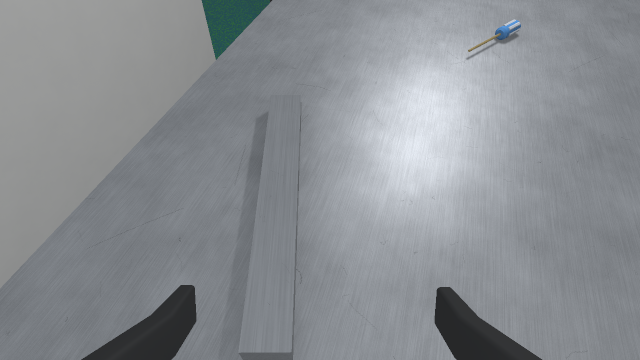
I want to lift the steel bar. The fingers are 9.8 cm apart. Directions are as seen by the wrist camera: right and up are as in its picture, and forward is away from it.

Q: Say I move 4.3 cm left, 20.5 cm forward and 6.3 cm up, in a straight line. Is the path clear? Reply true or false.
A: false
